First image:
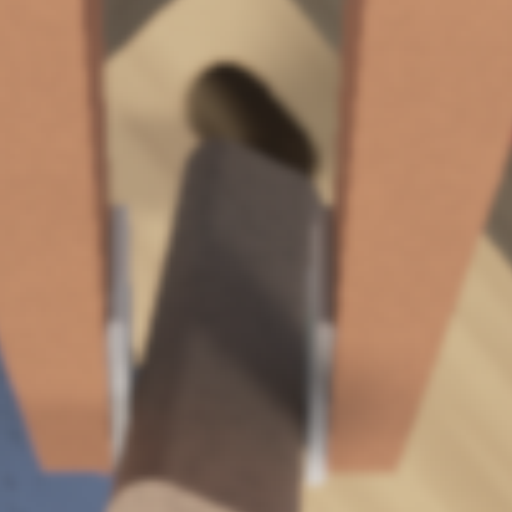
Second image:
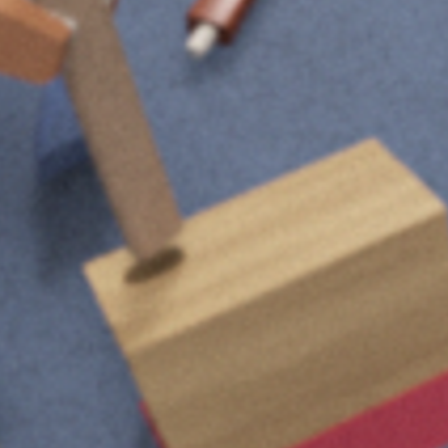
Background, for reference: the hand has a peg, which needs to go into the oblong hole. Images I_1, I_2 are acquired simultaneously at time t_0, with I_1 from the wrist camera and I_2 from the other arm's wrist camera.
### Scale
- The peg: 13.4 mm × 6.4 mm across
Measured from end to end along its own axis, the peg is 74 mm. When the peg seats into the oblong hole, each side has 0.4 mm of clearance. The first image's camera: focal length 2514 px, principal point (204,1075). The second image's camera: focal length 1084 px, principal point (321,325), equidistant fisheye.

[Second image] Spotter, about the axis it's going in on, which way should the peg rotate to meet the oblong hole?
Clockwise
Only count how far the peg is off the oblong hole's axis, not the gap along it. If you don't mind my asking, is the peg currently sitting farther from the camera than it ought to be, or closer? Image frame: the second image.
closer
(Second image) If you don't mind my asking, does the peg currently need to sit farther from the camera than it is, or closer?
farther
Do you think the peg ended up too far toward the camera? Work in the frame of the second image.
Yes
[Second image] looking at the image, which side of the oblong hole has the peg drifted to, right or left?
right
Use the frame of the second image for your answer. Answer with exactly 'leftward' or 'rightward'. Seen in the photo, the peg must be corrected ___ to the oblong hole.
leftward
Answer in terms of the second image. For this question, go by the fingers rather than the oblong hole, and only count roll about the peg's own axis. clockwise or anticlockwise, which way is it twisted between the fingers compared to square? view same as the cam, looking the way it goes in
clockwise
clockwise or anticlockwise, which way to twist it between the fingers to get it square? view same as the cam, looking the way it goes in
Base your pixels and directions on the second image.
anticlockwise
